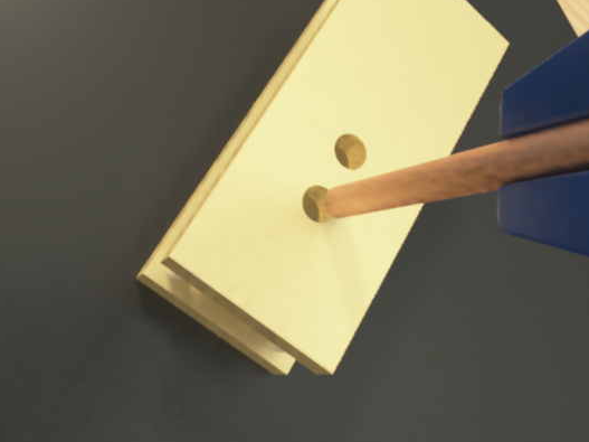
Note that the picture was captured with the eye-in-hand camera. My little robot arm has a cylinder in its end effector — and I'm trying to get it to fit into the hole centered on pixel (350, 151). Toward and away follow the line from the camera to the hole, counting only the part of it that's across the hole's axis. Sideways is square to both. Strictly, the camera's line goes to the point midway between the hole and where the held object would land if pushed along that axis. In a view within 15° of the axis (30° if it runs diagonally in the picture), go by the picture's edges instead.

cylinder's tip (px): (338, 202)
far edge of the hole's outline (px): (364, 144)
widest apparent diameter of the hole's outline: 38 px
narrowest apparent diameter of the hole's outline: 31 px
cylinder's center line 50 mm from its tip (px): (540, 156)
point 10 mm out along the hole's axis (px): (376, 135)
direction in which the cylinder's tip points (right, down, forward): [-0.43, -0.01, 0.90]

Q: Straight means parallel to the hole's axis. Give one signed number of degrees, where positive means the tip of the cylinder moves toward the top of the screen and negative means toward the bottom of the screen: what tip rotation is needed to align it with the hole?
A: -8

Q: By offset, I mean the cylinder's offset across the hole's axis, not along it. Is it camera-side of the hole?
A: Yes.

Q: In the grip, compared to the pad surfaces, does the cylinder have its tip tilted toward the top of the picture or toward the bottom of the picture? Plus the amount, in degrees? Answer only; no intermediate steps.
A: down, 1°
